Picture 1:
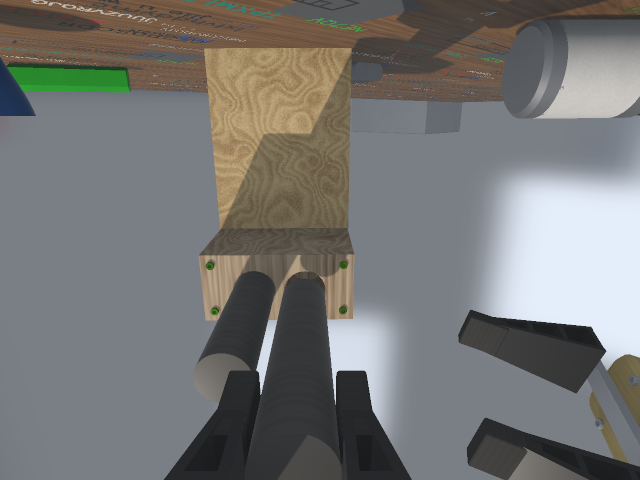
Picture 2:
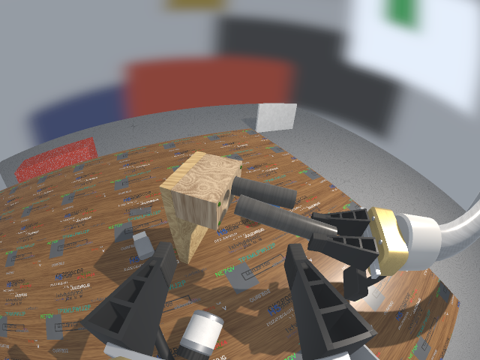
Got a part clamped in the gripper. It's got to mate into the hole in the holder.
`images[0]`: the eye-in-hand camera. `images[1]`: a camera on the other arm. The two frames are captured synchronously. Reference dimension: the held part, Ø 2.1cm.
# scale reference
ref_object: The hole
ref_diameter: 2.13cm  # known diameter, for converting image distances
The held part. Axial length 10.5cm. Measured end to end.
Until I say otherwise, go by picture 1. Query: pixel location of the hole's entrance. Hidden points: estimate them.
[305, 290]

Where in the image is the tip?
[303, 299]

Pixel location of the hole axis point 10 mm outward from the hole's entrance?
[304, 299]

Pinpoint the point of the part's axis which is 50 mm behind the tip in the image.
[300, 349]

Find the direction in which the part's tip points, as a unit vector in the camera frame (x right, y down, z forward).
[-0.02, -0.20, 0.98]

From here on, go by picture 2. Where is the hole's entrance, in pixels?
[226, 200]

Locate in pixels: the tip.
[237, 204]

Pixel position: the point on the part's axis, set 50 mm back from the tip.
[284, 220]

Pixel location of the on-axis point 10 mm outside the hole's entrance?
[235, 202]

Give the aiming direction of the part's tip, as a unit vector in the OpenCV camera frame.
[-0.94, -0.32, 0.14]

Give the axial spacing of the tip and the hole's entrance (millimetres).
12.5 mm

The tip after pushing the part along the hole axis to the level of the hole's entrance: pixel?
[226, 201]

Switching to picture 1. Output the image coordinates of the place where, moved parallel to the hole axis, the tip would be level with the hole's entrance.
[304, 287]

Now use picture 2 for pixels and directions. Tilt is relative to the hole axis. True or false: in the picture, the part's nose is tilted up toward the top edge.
True

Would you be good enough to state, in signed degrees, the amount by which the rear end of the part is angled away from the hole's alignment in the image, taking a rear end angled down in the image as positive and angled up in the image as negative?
+5°

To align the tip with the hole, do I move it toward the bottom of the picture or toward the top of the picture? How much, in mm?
Up, 0.8 mm

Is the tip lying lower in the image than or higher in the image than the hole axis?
Lower

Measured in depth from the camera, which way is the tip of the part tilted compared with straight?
Toward the camera
